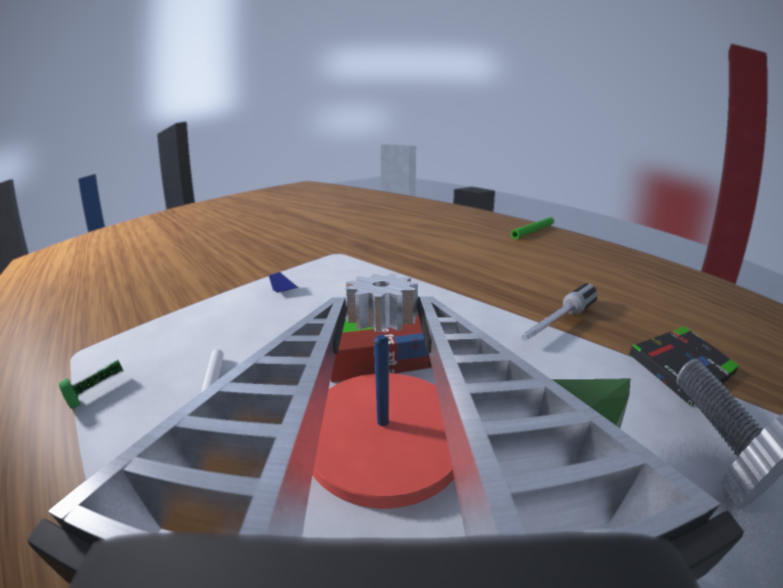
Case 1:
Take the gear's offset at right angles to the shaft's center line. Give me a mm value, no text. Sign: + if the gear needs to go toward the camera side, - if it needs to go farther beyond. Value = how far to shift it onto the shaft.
-1
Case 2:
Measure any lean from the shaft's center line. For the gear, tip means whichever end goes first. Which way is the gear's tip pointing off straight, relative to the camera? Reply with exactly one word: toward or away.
toward
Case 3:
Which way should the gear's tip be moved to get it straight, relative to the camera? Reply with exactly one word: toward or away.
away
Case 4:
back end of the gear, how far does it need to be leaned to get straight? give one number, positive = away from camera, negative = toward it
-6°
